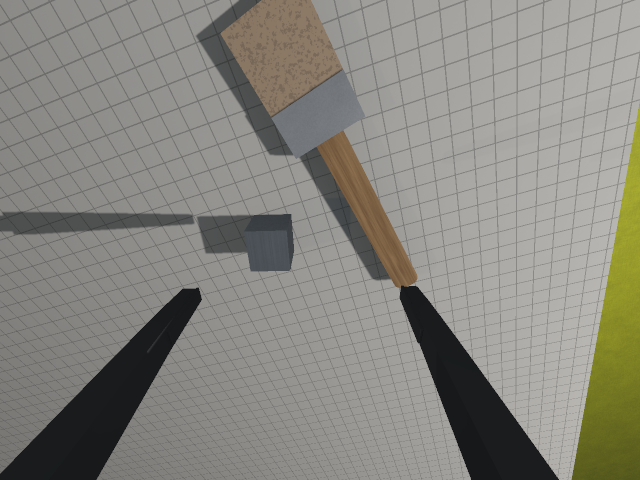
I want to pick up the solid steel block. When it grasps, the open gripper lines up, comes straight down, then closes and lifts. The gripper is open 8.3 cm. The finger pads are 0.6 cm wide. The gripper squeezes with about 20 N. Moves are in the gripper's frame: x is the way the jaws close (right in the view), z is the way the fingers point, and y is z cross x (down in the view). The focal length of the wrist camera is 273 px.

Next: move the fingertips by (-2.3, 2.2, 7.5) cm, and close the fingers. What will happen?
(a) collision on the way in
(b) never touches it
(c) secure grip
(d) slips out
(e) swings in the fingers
c

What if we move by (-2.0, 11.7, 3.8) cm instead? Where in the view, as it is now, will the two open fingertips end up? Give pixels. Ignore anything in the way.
(227, 390) and (340, 390)

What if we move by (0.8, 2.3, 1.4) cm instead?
(237, 313) and (403, 311)

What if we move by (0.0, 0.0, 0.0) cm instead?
(200, 293) and (399, 291)

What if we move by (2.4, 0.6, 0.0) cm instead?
(260, 305) and (455, 303)
